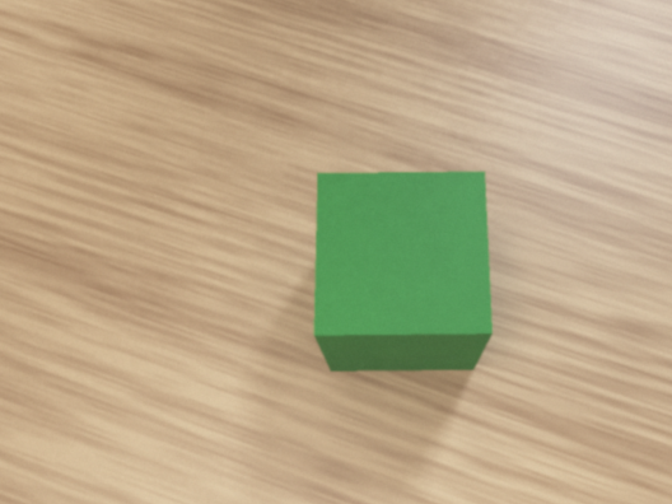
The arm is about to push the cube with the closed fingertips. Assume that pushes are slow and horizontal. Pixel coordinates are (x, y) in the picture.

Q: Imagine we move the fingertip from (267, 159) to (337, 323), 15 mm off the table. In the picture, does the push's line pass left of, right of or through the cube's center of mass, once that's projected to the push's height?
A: Left of it

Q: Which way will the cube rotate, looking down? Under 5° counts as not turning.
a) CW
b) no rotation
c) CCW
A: c
